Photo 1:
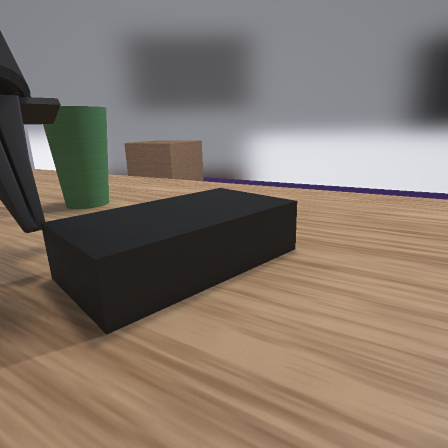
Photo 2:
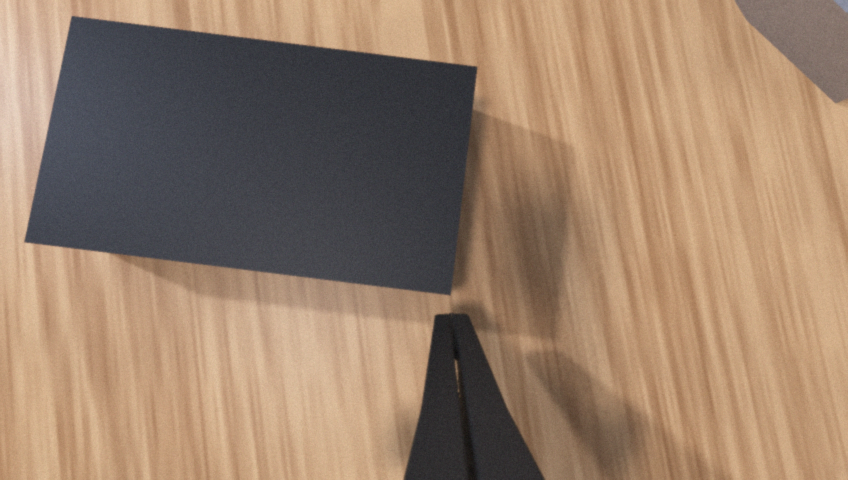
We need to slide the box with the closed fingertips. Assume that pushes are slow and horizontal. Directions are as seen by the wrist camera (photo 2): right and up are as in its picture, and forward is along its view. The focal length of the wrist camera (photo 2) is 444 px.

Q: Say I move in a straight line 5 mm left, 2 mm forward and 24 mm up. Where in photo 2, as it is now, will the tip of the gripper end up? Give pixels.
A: (434, 238)

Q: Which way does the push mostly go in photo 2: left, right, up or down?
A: up

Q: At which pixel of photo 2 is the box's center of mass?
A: (273, 166)

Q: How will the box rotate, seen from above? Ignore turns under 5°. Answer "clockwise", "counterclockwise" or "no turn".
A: counterclockwise
